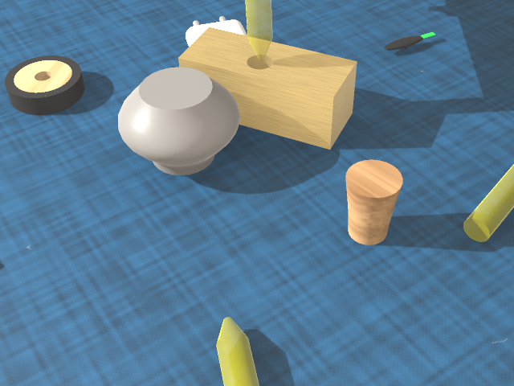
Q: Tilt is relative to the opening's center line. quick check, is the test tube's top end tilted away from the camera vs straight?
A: yes
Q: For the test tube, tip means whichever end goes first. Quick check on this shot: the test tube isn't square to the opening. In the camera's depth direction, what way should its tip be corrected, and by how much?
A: Away from the camera, 3°
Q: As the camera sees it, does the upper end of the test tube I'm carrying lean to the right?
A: No
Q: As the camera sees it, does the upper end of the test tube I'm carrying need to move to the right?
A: Yes
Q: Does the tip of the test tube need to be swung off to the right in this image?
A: No.
